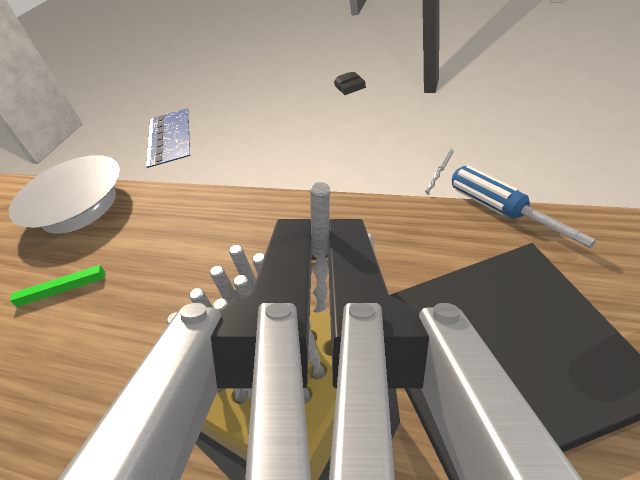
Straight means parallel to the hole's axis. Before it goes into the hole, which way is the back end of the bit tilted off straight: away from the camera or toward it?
The back end is tilted 8° toward the camera.
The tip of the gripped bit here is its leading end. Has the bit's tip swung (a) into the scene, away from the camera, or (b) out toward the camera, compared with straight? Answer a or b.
a
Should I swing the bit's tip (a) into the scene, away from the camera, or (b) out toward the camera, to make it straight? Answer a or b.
b
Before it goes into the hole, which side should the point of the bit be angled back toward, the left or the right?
It should be angled back toward the right.
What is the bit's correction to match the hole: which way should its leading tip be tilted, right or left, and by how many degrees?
Right, 9 degrees
